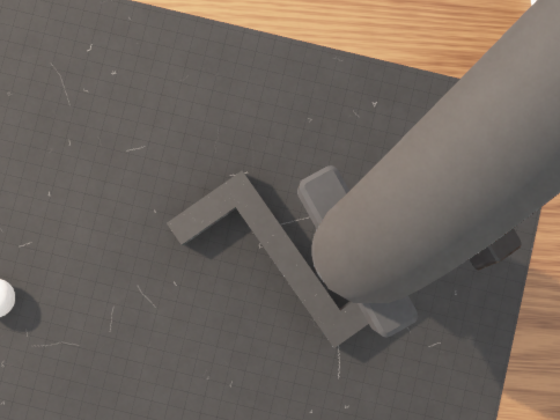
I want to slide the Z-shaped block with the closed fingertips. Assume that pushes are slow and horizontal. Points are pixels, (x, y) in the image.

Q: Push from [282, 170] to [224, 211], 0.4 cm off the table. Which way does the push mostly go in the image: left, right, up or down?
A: left

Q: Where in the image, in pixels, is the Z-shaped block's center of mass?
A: [287, 258]

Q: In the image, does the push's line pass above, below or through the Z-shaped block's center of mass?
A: Above it

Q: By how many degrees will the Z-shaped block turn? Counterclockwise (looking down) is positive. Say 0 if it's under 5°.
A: 19
